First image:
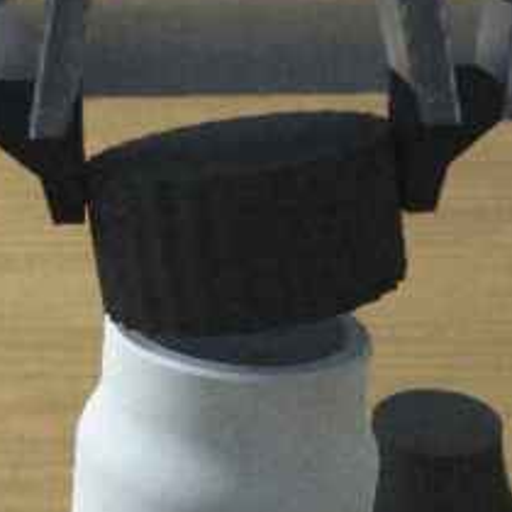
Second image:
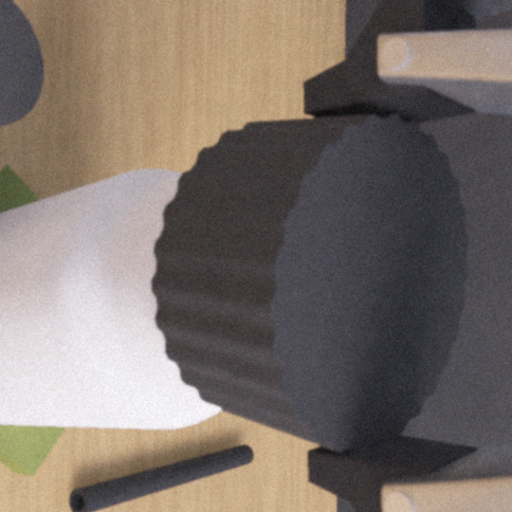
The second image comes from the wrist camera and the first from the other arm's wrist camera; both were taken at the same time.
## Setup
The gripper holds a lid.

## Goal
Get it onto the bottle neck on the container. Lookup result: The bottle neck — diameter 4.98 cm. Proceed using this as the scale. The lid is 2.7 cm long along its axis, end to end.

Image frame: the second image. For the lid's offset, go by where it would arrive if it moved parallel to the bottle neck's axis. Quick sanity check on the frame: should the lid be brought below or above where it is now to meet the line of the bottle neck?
Below
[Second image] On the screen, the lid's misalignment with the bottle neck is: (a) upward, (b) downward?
(a) upward
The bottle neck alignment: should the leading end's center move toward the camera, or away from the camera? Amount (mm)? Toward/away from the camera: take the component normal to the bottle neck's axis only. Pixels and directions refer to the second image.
2.1 mm away
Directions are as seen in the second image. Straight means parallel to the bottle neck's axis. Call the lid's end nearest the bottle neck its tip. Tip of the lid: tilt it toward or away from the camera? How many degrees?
Toward, 5°
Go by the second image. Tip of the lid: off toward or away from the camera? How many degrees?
Away, 5°
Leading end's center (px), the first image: [253, 285]
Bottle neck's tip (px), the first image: [239, 322]
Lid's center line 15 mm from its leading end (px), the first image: [242, 208]
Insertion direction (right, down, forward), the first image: [-0.07, 0.94, 0.33]
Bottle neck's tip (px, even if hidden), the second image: [254, 285]
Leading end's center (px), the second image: [271, 270]
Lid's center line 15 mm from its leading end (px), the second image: [332, 279]
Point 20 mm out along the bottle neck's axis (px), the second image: [336, 274]
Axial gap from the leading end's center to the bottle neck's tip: 6.7 mm
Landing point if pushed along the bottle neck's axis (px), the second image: [246, 274]
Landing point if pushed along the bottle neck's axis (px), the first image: [250, 319]
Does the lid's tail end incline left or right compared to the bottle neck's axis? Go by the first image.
Left
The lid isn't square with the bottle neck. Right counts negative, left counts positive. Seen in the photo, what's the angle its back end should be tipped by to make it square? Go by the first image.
-13°
